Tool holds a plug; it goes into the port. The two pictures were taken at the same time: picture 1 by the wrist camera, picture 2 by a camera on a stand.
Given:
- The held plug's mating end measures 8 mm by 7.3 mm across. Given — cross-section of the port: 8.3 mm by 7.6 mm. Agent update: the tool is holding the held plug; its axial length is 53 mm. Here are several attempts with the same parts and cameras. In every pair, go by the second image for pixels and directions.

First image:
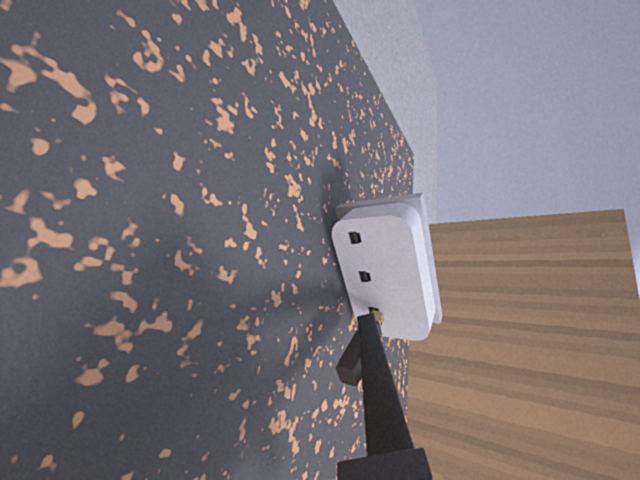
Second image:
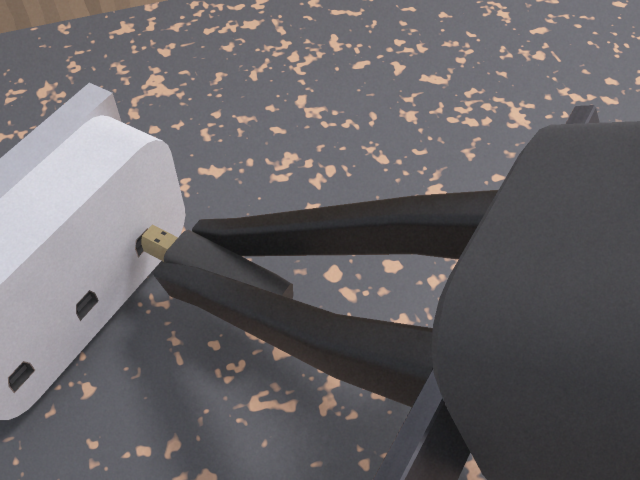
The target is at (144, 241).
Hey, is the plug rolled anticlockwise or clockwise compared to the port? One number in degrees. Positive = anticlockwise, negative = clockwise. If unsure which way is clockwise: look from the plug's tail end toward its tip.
0.0

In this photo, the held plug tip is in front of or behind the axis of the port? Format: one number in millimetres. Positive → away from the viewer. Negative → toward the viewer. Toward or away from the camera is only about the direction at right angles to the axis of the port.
-3.8

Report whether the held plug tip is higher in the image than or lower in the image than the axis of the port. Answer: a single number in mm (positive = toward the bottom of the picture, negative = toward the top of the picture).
-2.2

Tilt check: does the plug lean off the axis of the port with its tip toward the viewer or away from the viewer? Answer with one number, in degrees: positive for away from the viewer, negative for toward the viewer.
-1.3

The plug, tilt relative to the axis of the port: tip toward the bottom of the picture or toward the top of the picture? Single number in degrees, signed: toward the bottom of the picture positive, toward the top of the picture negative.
-0.3

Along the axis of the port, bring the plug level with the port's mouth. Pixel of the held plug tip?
(142, 233)

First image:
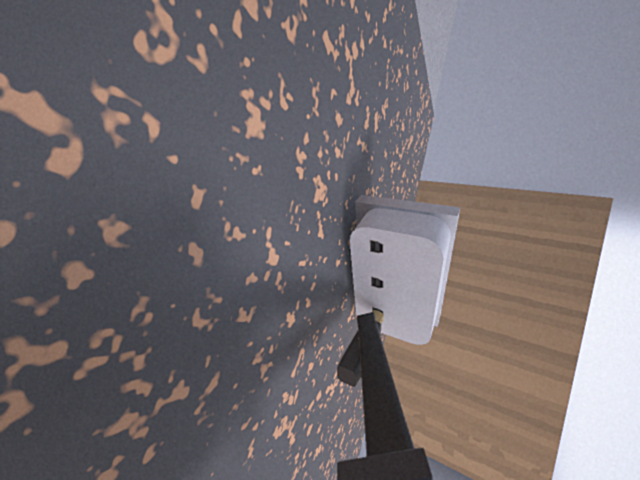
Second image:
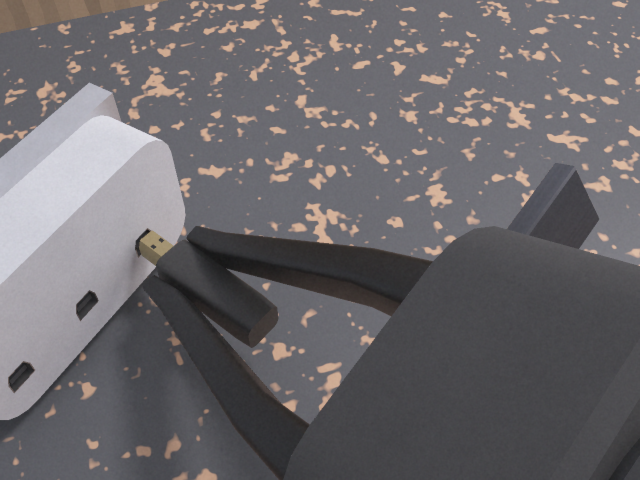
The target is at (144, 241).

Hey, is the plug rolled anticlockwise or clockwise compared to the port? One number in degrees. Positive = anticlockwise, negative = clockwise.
-0.2

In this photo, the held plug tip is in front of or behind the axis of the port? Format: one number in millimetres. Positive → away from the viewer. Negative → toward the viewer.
-1.4

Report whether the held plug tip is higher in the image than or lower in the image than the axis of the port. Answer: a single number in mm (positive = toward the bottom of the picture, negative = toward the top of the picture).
-0.6

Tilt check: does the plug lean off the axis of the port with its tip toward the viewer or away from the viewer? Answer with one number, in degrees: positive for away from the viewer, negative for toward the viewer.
+3.7

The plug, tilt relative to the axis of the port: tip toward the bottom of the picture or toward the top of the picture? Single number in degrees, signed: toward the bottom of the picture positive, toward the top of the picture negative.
-7.8

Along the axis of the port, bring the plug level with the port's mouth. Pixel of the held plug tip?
(142, 238)

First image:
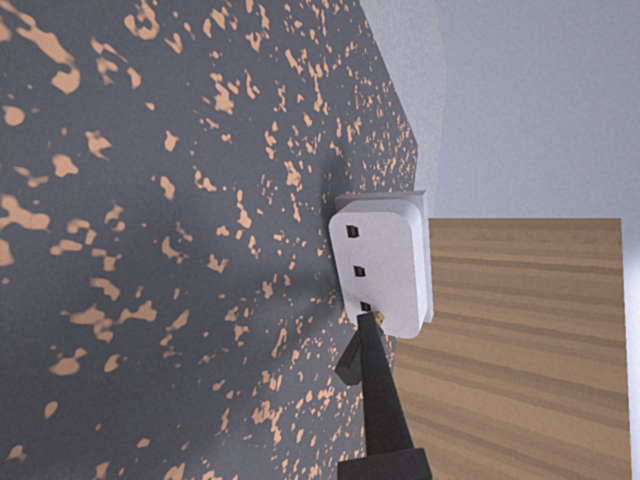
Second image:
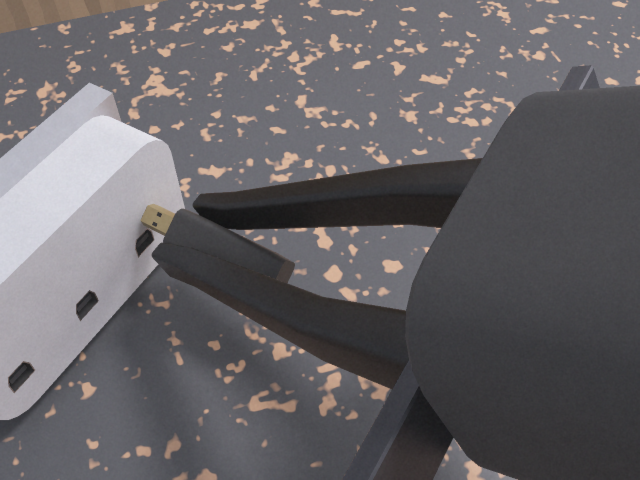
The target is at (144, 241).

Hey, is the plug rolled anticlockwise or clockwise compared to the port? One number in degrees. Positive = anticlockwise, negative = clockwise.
+32.6

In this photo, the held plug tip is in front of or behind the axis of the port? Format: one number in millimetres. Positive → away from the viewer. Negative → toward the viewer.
-5.6

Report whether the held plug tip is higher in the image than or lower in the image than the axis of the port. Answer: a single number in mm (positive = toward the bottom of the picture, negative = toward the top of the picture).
-8.9

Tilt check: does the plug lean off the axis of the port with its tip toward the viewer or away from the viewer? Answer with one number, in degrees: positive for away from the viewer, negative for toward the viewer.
+0.2

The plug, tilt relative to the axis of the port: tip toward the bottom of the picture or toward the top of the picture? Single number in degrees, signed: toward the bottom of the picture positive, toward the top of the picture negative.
0.0

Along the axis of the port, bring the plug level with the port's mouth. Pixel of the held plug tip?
(148, 214)

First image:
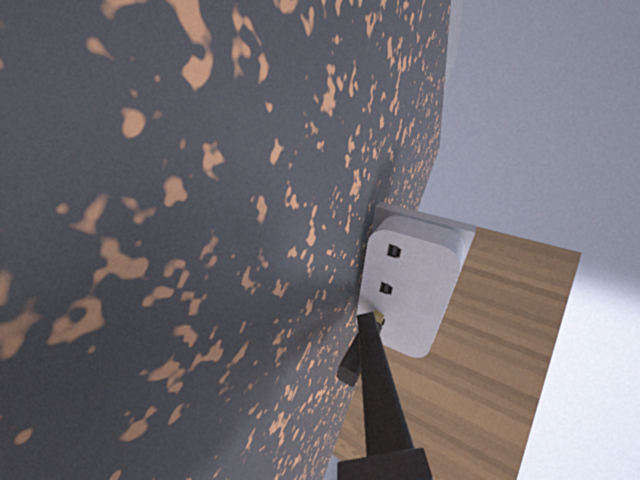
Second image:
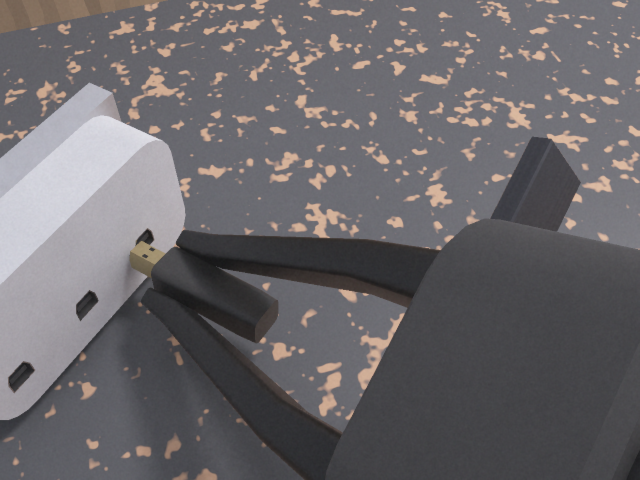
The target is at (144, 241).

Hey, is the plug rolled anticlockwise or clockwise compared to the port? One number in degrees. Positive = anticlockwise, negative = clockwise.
-4.8

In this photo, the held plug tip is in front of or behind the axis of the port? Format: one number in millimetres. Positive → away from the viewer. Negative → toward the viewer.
-1.0

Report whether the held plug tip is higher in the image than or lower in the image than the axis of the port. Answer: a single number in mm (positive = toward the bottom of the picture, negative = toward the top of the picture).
+4.5

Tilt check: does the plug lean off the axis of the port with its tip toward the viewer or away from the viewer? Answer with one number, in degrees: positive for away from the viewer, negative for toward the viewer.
+0.2

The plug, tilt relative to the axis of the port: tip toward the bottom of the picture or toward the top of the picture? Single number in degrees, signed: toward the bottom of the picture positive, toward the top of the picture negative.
-0.3

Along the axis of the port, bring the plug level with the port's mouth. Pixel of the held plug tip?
(136, 252)

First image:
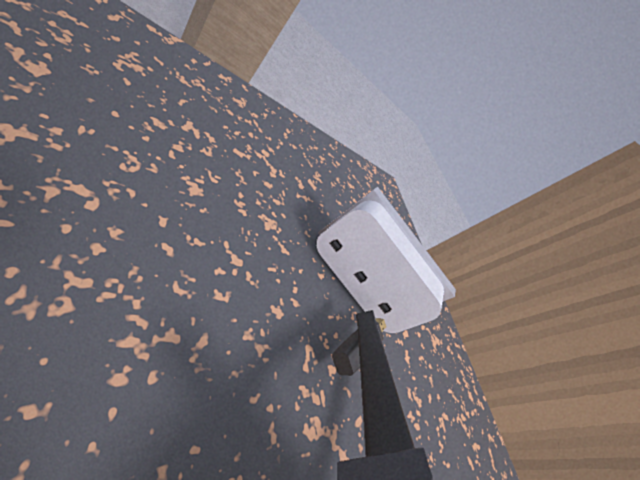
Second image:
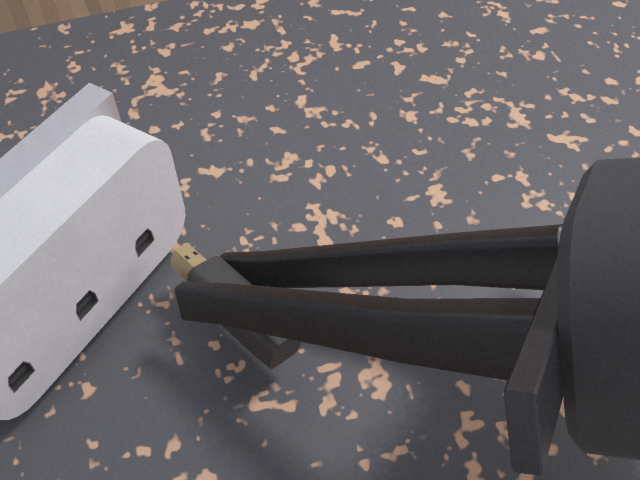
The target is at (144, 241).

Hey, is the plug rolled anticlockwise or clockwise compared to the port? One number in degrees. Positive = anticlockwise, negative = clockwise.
-15.0

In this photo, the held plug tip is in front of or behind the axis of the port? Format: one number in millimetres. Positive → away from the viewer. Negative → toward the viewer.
+4.1

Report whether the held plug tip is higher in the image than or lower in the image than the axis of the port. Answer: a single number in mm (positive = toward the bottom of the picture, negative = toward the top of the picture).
-2.0

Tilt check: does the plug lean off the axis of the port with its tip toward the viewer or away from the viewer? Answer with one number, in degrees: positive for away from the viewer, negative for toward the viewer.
+6.7

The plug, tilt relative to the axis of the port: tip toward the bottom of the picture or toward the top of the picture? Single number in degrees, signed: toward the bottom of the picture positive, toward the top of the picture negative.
-12.6

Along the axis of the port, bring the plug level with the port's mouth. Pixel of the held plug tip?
(152, 239)
